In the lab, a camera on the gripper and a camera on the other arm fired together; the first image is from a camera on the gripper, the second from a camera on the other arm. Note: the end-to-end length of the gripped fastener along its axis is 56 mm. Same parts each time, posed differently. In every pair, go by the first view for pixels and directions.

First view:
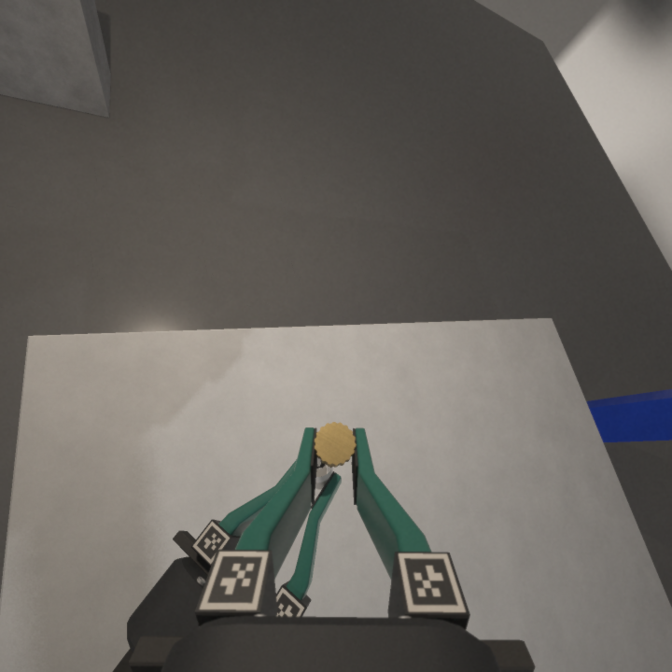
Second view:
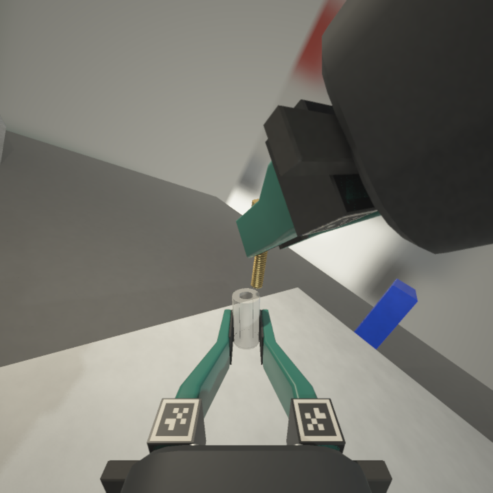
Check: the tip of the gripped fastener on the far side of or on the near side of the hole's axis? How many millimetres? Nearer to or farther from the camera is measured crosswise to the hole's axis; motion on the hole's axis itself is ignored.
1.7 mm to the near side

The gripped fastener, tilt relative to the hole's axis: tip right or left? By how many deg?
2 degrees left
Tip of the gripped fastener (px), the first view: (331,460)

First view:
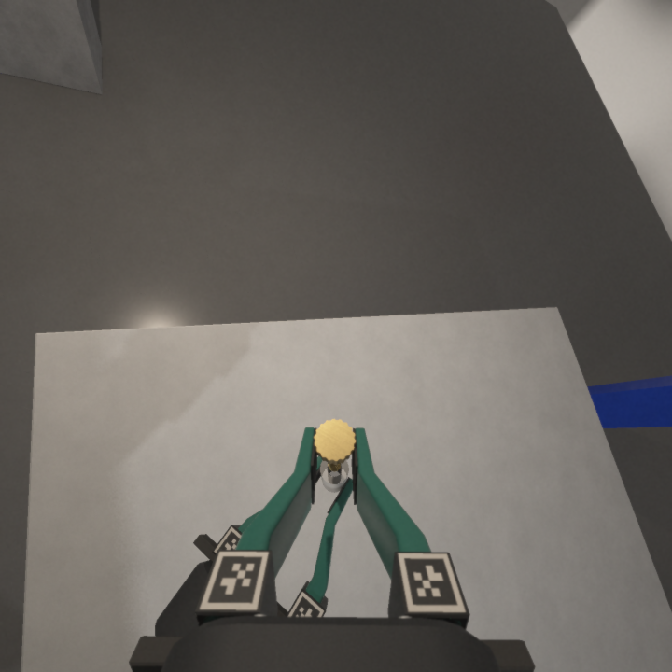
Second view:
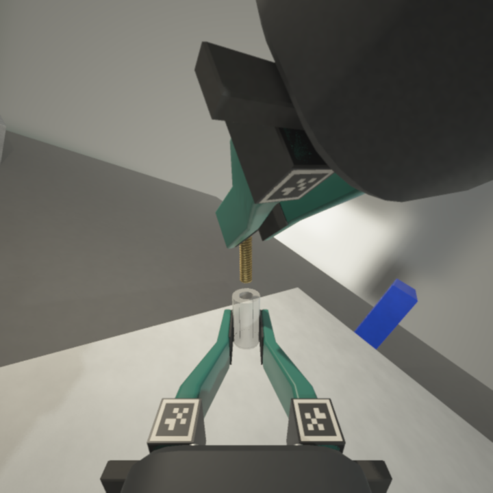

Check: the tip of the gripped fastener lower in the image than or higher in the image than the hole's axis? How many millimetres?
0.0 mm

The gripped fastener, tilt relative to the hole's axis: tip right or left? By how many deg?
0 degrees
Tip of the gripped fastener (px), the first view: (334,465)

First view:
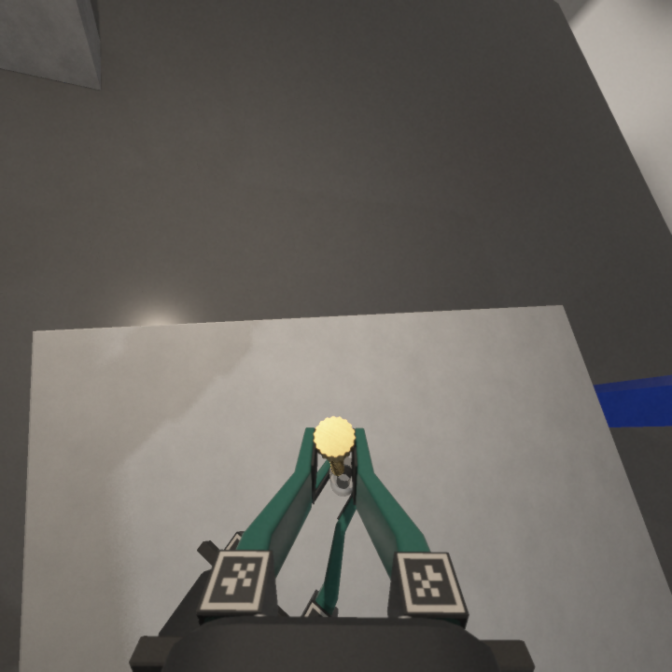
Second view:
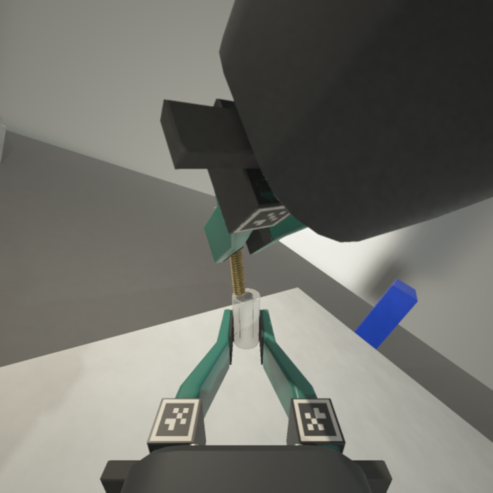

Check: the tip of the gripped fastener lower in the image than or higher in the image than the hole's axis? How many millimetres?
1.2 mm higher

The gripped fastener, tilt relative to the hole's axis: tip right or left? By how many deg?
2 degrees right
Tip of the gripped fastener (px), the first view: (337,469)

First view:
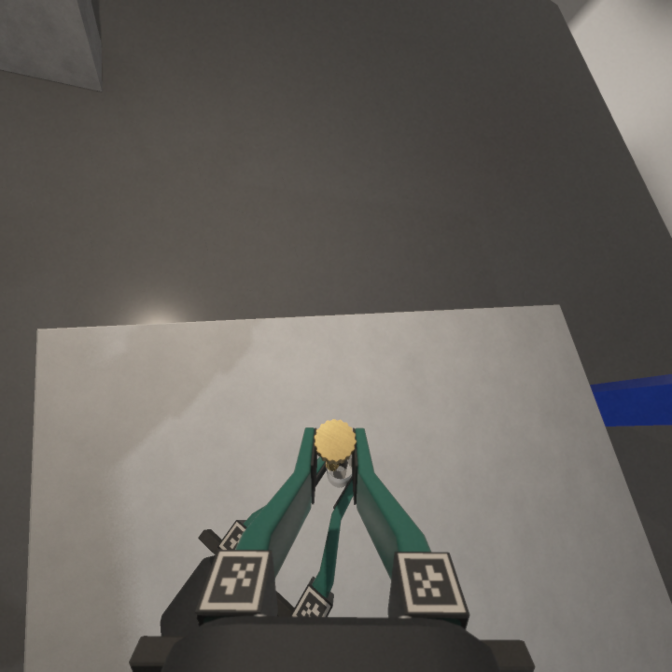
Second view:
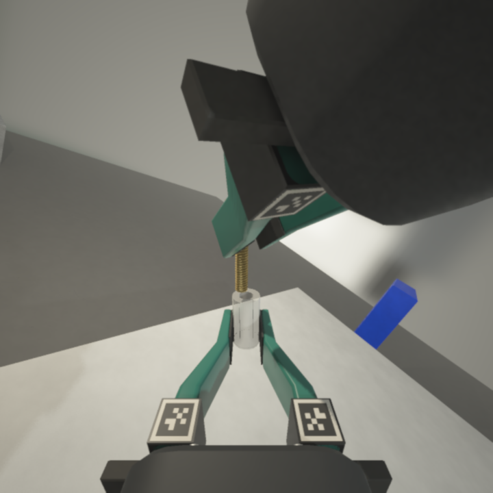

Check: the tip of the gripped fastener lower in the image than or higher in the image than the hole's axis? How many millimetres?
2.3 mm lower

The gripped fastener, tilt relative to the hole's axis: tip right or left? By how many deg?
1 degree left
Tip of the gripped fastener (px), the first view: (332,464)

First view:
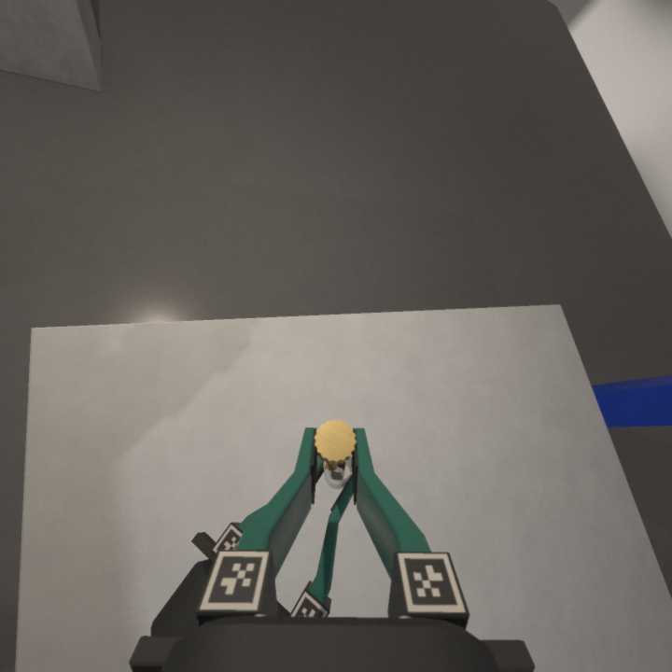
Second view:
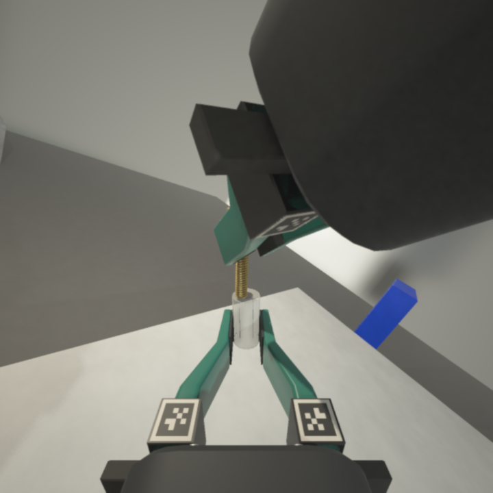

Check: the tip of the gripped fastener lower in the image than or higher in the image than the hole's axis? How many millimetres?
0.5 mm lower

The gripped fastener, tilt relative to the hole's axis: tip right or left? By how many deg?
2 degrees left
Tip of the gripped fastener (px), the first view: (331,464)

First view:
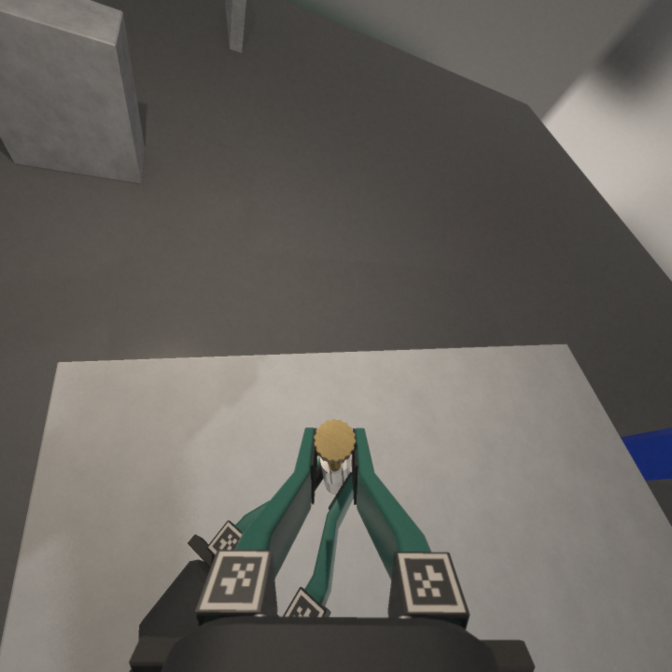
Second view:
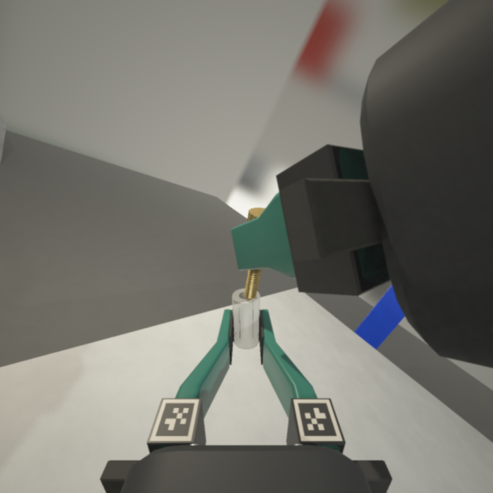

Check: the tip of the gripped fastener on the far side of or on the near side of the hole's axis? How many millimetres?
4.6 mm to the near side

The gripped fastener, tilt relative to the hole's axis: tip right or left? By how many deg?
1 degree left
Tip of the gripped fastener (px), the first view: (334,465)
